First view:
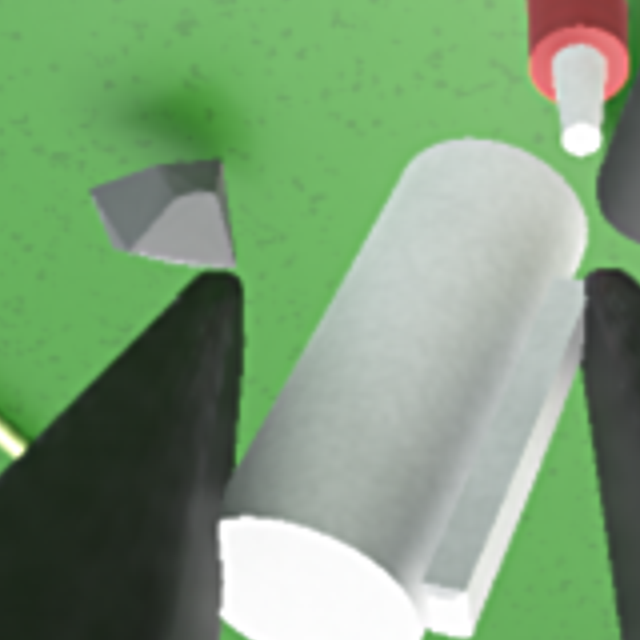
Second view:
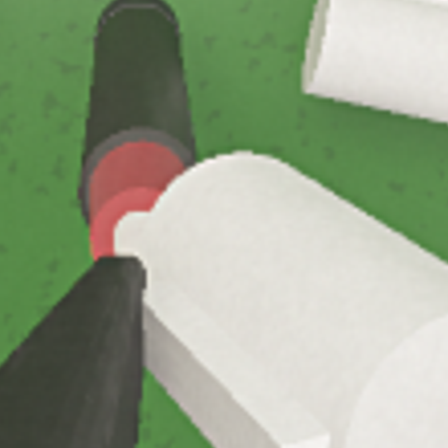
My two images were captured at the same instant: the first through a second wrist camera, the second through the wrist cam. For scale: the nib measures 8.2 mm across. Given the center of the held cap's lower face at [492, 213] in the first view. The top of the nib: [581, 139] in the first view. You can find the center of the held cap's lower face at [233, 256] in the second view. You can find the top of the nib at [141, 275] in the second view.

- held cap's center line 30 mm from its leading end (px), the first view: [333, 538]
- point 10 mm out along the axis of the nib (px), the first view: [584, 234]
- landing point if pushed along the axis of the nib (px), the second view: [229, 234]
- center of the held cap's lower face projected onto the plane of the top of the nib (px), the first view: [494, 165]
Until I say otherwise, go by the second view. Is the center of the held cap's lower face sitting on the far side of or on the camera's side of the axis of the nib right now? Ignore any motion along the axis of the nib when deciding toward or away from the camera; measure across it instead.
camera's side
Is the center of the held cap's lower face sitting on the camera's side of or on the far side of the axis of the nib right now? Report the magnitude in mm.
camera's side, 2.0 mm
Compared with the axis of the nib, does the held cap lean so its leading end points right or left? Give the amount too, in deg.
left, 16°
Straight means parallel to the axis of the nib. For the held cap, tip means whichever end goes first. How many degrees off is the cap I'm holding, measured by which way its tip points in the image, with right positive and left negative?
-16°
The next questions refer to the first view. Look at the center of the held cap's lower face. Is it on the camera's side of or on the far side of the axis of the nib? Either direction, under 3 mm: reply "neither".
neither
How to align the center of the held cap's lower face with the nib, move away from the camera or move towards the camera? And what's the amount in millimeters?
towards, 2.3 mm
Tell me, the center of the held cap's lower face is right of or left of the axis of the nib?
left
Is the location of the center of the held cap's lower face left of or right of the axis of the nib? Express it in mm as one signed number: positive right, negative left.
-6.2
